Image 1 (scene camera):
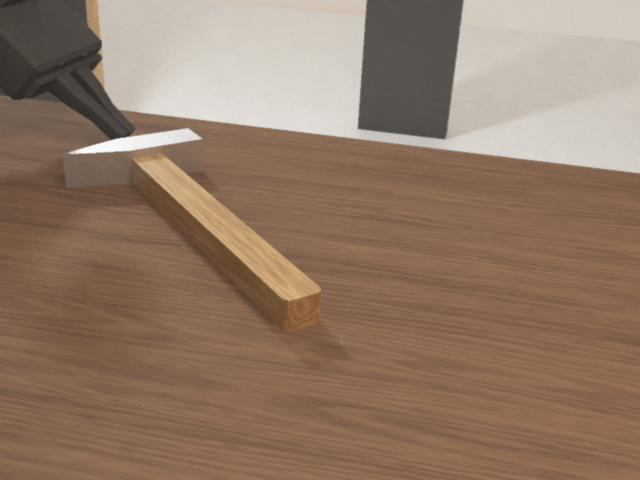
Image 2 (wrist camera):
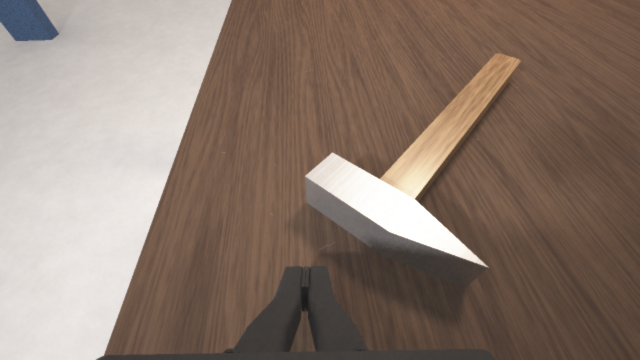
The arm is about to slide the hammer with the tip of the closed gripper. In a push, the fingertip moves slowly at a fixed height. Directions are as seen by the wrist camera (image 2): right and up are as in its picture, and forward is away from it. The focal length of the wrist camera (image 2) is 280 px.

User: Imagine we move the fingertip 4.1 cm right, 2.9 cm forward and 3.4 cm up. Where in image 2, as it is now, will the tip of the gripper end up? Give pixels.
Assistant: (373, 208)

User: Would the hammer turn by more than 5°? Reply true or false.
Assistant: false

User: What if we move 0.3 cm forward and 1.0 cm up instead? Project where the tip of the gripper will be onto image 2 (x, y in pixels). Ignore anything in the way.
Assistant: (306, 257)

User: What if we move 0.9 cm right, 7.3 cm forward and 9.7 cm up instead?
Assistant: (322, 122)

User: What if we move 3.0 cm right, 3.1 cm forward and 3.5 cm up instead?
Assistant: (355, 206)

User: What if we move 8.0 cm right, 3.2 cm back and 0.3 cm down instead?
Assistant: (494, 311)
